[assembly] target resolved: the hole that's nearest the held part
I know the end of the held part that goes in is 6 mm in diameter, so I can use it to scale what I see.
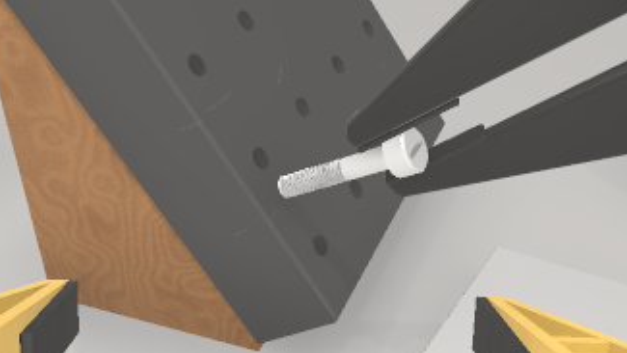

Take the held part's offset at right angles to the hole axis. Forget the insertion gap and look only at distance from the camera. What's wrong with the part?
Too far from the camera.
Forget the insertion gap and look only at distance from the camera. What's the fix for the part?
Move it toward the camera.
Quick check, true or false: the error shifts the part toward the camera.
False
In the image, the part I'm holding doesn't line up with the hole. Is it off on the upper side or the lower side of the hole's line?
lower
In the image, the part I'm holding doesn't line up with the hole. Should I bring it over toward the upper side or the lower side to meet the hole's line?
upper
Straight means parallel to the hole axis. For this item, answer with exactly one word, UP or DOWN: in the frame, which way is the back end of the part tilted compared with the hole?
DOWN
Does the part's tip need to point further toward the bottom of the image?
Yes
